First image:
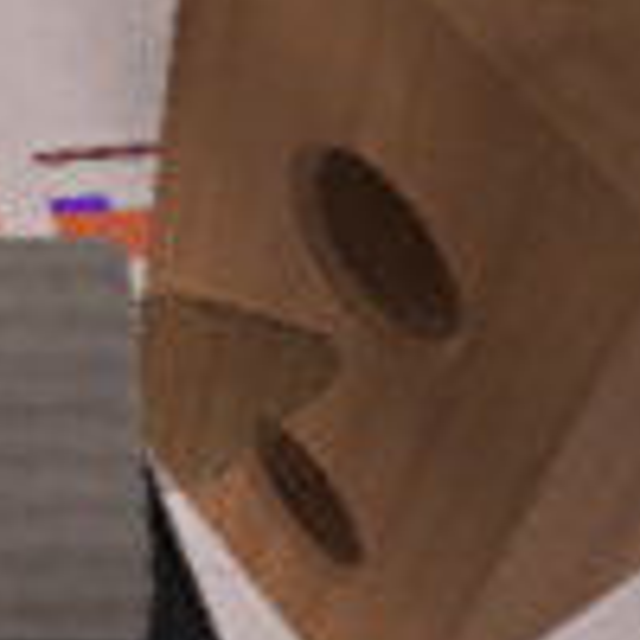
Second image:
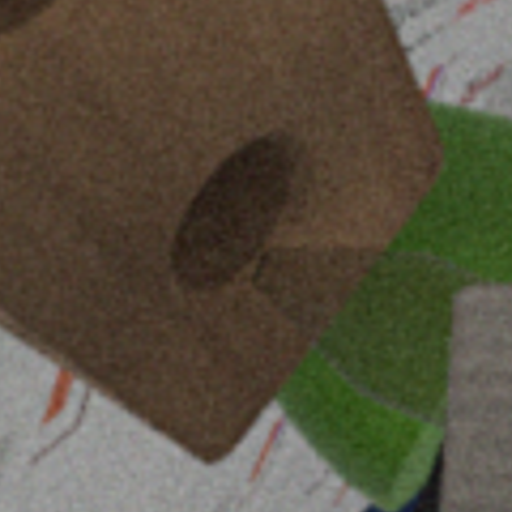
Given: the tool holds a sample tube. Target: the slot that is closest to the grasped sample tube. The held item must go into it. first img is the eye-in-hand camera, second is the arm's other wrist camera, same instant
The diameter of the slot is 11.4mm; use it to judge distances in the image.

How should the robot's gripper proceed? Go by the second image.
Tilt the sample tube's back end 8° toward the bottom of the picture and 21° toward the viewer, pivoting on its leading end. Move the sample tube 1.7 mm toward the top of the picture and 3.2 mm away from the viewer. Then push it straight in.
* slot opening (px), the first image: (373, 255)
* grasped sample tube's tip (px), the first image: (326, 357)
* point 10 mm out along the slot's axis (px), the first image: (215, 353)
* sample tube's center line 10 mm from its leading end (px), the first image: (160, 392)
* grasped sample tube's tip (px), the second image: (261, 265)
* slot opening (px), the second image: (243, 222)
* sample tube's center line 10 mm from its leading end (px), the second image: (410, 330)
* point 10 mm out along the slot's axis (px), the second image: (366, 296)
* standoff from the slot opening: 4.4 mm
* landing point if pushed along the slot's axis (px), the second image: (206, 232)
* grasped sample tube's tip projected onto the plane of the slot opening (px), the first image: (393, 314)
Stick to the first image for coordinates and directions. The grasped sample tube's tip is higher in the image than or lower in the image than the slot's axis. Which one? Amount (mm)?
lower, 3.1 mm
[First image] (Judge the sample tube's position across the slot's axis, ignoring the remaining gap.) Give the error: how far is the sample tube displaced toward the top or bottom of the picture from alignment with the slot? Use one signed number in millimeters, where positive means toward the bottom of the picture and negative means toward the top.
+3.1 mm
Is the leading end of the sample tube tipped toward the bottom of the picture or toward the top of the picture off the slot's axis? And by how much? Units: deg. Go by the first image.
down, 17°
